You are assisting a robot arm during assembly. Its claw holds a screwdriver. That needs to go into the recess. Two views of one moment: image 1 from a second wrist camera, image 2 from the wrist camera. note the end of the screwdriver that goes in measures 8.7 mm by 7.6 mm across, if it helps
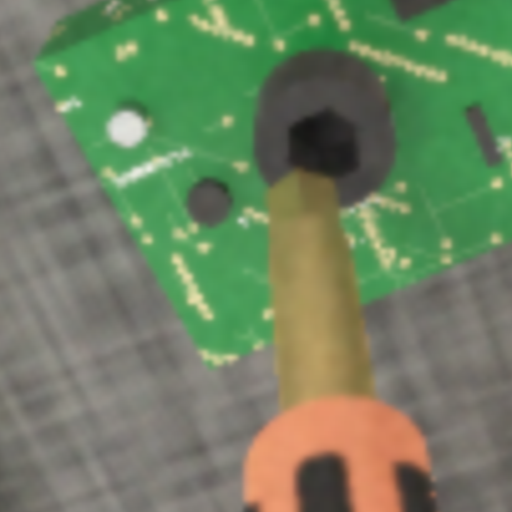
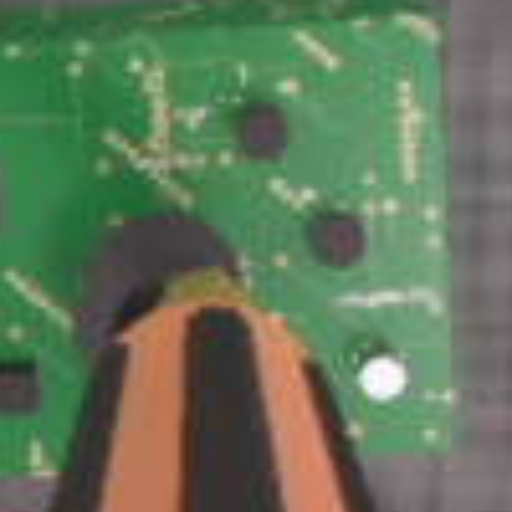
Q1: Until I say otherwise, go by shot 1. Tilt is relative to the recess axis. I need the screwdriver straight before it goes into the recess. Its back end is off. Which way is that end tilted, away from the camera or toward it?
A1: Away from the camera.

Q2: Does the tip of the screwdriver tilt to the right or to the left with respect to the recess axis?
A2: left

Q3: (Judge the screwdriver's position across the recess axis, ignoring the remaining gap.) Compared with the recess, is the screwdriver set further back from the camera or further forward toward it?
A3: Further back

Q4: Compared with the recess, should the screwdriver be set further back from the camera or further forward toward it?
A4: Further forward

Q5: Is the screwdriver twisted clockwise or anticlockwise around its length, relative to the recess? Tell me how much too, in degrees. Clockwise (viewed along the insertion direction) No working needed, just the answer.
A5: 14° anticlockwise

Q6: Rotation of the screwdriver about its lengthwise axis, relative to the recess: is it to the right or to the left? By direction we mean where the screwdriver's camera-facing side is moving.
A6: left
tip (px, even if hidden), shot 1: (302, 199)
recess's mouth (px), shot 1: (325, 147)
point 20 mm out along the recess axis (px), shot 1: (331, 219)
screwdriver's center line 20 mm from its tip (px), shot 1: (316, 308)
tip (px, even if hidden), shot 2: (203, 310)
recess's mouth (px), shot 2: (159, 326)
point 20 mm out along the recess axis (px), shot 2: (153, 405)
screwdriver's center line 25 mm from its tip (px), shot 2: (205, 362)
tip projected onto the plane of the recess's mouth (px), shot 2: (203, 294)
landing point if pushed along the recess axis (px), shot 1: (302, 183)
